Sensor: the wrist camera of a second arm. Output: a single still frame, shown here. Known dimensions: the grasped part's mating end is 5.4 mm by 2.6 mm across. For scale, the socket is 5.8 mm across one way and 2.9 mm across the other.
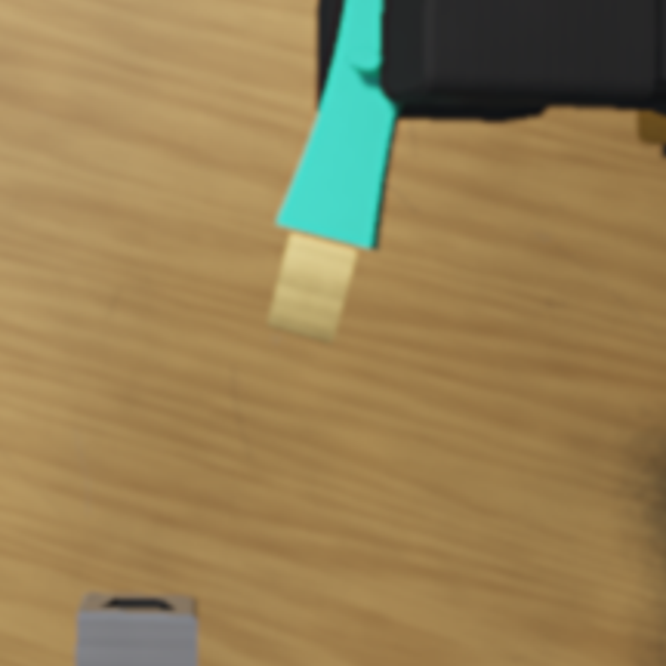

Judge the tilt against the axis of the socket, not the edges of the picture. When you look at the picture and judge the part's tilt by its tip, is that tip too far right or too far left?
The tip is too far left.
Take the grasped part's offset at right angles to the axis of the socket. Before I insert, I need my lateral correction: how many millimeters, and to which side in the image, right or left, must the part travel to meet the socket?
12.8 mm, left
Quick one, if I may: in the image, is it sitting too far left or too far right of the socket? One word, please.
right
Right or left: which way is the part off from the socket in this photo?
It's off to the right.
